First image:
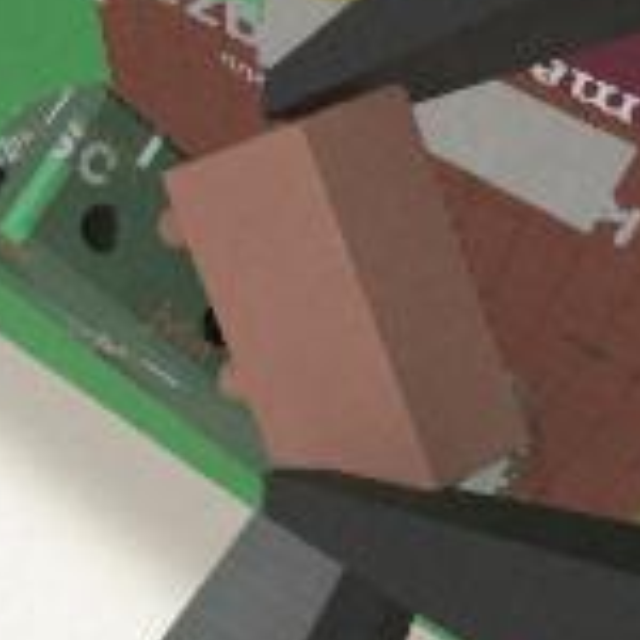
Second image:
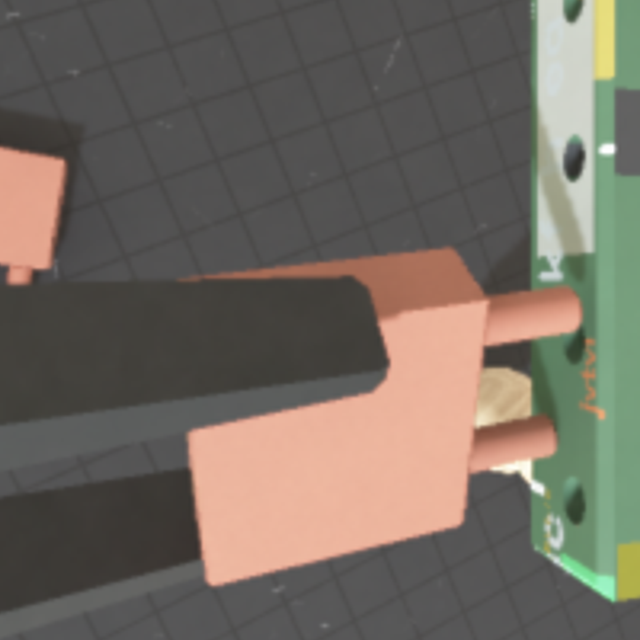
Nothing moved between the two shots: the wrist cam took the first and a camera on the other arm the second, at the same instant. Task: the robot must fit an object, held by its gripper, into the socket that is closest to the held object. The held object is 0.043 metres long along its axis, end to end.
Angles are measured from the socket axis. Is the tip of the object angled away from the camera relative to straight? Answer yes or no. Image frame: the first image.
yes
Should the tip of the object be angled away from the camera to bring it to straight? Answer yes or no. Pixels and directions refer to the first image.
no
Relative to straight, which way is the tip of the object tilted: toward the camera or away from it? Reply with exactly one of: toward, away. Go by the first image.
away
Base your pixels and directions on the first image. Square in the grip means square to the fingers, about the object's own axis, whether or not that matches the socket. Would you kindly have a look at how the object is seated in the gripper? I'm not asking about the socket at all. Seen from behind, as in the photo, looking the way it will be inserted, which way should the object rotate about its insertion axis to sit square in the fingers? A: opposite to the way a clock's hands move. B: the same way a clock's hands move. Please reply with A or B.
B
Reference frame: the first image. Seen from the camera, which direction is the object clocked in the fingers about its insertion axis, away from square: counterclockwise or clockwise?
counterclockwise
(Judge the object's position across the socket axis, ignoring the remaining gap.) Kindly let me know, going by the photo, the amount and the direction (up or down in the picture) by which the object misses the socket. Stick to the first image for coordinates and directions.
Down, 2.6 mm
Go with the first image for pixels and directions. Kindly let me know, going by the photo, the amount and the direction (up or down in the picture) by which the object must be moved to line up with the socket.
Up, 2.6 mm
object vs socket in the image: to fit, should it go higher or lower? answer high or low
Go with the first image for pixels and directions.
high
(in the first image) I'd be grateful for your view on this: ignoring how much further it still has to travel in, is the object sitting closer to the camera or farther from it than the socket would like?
farther
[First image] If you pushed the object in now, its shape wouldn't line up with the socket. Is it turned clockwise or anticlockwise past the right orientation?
It's turned clockwise past it.
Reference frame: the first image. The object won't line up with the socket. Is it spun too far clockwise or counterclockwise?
It's spun 33° too far clockwise.
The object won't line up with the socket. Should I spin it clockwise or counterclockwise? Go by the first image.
Spin it 33° counterclockwise.
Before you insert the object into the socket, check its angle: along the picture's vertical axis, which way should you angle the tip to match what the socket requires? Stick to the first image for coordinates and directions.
Up
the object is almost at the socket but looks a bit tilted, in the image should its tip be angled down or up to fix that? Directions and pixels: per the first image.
its tip should be angled up.
